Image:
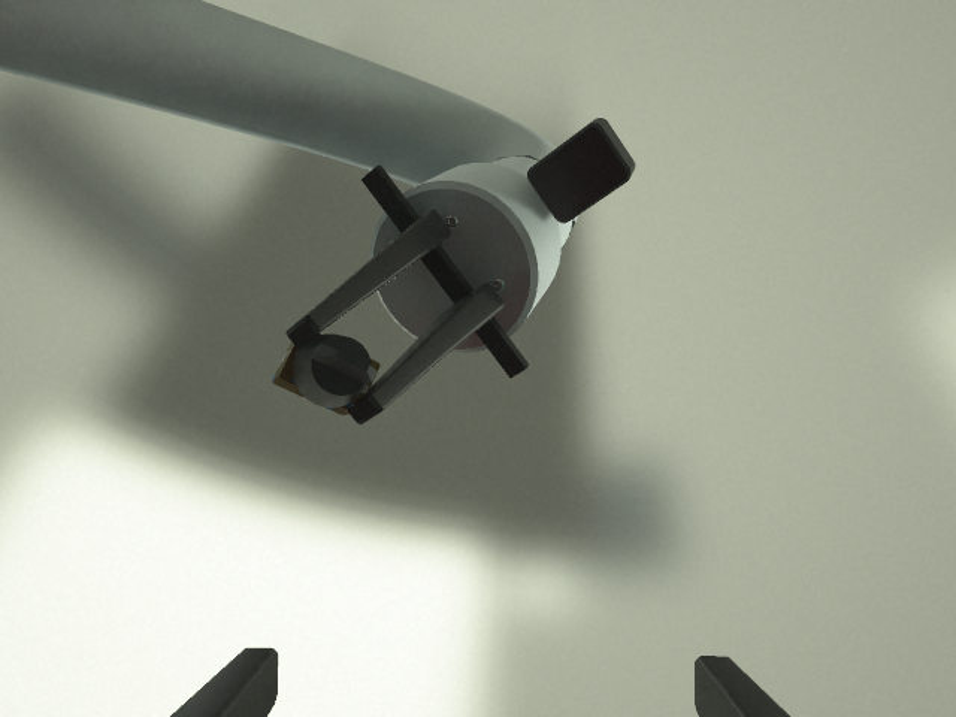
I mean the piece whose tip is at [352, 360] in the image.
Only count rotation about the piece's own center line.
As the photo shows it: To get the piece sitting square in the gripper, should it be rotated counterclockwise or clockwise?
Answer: clockwise
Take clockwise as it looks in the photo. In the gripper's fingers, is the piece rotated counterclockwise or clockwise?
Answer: counterclockwise
